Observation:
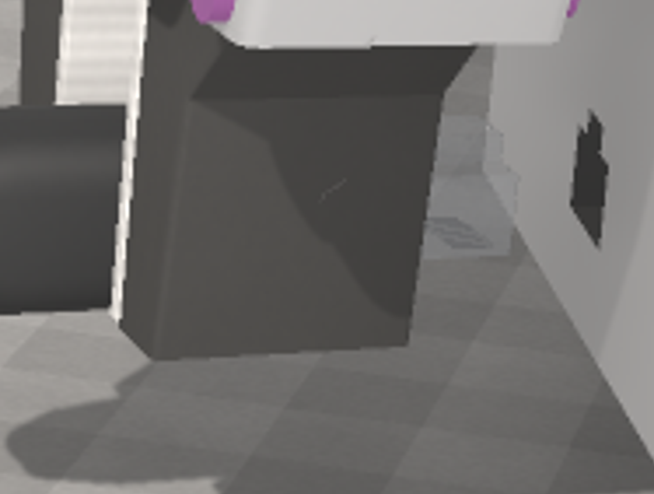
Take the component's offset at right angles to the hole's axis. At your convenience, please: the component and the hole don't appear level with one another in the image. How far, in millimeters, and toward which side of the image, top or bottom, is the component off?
Toward the bottom, 0.8 mm
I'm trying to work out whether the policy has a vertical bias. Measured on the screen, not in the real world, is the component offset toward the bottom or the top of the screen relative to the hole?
Bottom
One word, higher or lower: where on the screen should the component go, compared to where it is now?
higher
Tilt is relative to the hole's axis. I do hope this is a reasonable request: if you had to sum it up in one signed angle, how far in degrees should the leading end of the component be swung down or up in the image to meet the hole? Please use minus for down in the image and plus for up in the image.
-4.2°
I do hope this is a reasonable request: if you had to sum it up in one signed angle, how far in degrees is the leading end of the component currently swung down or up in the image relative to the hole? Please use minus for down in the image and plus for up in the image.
+4.2°
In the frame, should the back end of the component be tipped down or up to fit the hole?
up
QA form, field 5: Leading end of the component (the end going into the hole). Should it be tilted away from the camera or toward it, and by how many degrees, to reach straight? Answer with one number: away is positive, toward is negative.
-13.4°
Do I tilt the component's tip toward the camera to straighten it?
Yes.
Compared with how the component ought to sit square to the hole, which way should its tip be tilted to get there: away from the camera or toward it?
Toward it
